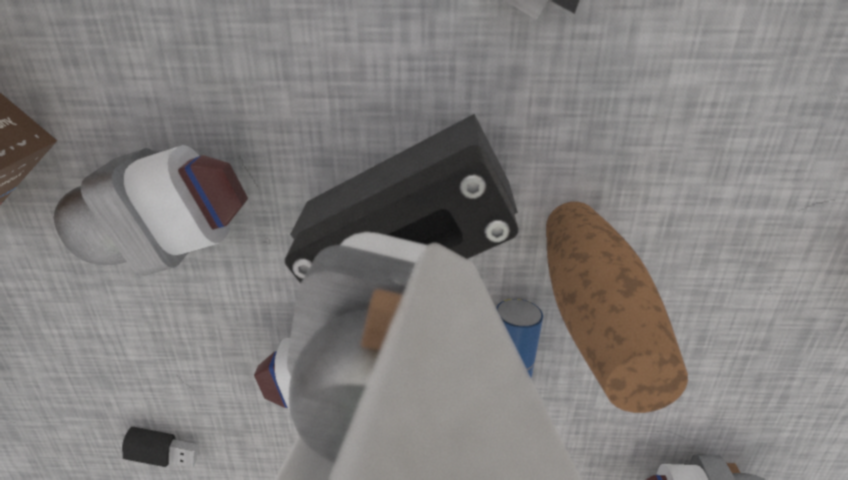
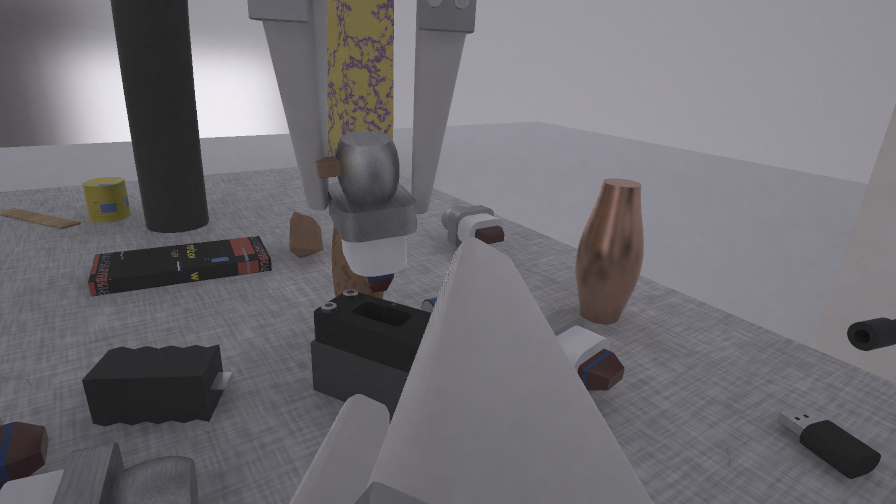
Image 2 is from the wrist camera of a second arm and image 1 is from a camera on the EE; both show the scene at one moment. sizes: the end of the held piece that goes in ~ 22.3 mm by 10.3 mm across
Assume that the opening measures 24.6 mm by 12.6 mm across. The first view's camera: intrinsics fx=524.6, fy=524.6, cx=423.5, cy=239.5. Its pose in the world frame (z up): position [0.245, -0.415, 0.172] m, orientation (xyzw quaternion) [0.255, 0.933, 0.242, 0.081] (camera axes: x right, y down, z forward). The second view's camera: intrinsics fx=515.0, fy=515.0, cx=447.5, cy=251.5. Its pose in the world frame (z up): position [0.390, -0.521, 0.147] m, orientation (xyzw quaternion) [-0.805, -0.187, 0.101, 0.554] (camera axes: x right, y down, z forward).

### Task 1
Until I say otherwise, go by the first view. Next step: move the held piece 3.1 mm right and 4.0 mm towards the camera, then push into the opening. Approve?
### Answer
Not yet. That move goes the wrong way. Swing the held piece's back end 3 degrees right and 4 degrees away from the camera, pivoting on its tip. Roll it 42 degrees counterclockwise, as seen from its back end. Shift the held piece 3.1 mm right and 4.0 mm away from the camera. Then slide it straight in.
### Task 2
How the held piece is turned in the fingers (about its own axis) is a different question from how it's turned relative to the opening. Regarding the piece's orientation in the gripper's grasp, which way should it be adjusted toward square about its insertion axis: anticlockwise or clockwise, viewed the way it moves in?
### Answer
Clockwise
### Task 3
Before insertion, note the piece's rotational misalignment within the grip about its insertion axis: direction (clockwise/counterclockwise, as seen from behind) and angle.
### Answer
Counterclockwise, 19°
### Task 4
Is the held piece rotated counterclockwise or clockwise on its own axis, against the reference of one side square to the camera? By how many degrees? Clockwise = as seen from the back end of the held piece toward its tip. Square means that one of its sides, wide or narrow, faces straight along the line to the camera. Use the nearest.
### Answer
Clockwise, 1 degree
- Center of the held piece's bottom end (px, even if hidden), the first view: (405, 257)
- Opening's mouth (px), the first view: (418, 241)
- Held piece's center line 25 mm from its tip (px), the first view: (394, 310)
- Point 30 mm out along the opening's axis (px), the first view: (414, 304)
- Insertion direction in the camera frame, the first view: [0.03, -0.49, 0.87]
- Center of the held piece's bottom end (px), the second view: (375, 283)
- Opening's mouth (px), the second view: (382, 313)
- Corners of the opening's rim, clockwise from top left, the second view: (349, 312), (366, 301), (414, 314), (399, 327)
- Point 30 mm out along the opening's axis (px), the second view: (382, 247)
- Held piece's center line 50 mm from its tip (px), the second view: (367, 164)
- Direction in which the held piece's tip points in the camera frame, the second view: [0.00, 0.90, 0.44]
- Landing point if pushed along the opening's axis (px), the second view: (376, 318)
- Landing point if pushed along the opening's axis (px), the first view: (409, 228)
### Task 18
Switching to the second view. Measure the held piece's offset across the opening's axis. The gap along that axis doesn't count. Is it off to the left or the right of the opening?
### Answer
left
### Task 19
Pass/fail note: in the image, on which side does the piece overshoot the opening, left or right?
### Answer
Left
